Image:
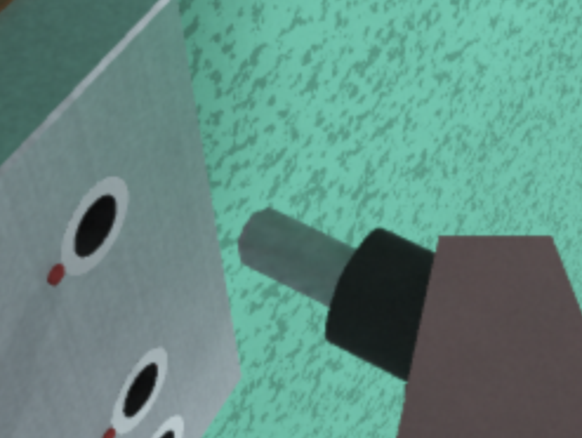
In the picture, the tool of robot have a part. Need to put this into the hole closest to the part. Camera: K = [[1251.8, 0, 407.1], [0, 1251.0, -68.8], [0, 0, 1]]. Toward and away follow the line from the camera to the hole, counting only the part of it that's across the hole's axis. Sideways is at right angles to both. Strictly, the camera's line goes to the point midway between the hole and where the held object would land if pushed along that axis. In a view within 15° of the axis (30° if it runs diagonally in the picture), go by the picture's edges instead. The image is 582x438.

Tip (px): (249, 232)
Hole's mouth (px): (95, 225)
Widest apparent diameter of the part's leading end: 44 px
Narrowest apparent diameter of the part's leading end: 15 px
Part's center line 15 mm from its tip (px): (396, 304)
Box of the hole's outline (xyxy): [73, 194, 116, 257]
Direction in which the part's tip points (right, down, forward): [-0.88, -0.33, 0.33]
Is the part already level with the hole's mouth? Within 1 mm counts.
No
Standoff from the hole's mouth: 15.4 mm
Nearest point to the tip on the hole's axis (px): (232, 290)
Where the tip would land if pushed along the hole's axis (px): (111, 169)
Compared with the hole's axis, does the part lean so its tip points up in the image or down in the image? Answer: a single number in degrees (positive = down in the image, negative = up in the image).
-2
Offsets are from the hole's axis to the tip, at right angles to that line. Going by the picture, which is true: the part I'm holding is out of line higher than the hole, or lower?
higher
